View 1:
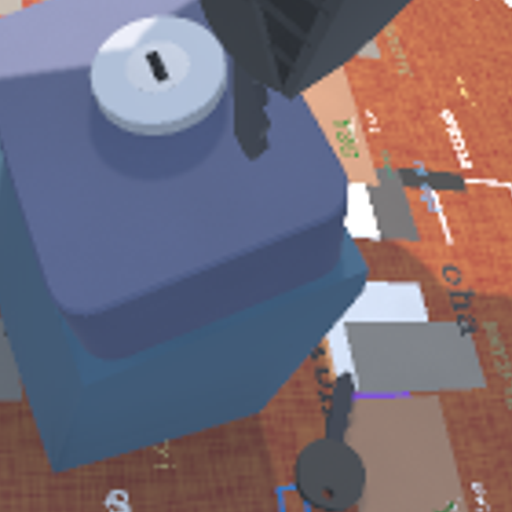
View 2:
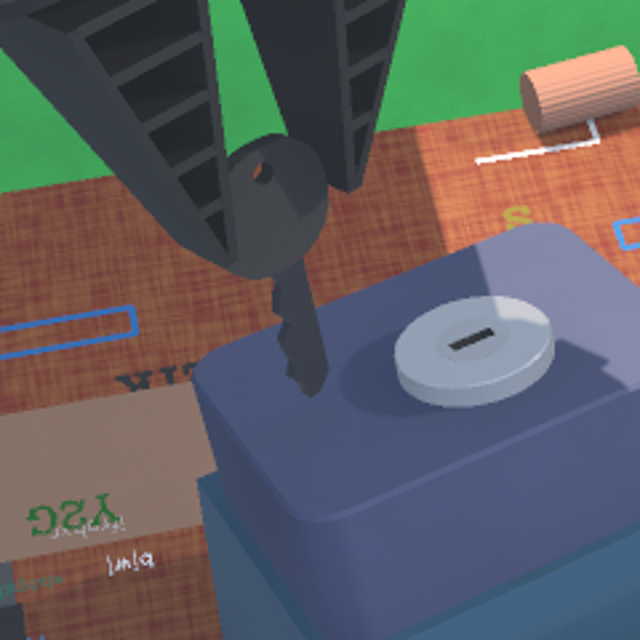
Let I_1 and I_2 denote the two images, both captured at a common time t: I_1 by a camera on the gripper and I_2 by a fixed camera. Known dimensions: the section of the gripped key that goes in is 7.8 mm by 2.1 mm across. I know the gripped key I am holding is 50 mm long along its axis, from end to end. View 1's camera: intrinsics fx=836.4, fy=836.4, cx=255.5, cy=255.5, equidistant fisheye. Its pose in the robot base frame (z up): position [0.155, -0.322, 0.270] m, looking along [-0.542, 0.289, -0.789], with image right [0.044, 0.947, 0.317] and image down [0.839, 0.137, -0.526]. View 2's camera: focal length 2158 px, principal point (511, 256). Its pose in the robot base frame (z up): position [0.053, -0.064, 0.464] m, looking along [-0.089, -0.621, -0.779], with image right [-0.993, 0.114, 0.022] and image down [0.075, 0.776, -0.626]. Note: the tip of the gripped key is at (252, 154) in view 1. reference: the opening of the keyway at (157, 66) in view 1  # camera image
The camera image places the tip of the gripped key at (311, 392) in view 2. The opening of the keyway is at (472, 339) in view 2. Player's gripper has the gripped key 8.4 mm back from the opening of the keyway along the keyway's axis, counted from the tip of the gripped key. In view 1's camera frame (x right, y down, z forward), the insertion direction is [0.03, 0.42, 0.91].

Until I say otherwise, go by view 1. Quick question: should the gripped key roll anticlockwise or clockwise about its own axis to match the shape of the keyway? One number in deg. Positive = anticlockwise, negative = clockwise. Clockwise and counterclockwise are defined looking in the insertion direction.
-17
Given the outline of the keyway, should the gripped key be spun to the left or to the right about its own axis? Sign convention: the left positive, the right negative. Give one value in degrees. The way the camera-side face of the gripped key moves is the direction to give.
17
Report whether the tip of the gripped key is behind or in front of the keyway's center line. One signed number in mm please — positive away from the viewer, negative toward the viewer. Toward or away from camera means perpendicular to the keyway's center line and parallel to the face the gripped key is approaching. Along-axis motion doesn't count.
-30.5
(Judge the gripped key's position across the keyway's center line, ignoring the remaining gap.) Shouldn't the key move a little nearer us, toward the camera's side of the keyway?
No
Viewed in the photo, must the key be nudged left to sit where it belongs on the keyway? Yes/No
Yes
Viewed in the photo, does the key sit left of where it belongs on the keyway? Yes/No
No
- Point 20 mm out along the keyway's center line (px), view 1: (144, 4)
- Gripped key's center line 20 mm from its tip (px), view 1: (252, 89)
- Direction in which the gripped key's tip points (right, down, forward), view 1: [0.00, 0.43, 0.90]
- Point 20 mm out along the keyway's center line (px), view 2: (453, 247)
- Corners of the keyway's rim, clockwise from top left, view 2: (448, 344), (489, 327), (496, 334), (454, 351)
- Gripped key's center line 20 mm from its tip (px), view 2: (288, 297)
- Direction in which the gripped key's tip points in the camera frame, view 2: [0.14, 0.83, 0.54]
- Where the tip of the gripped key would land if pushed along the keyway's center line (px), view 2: (321, 431)
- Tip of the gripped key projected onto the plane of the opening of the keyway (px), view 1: (254, 176)
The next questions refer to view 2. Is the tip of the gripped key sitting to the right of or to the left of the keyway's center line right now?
Left
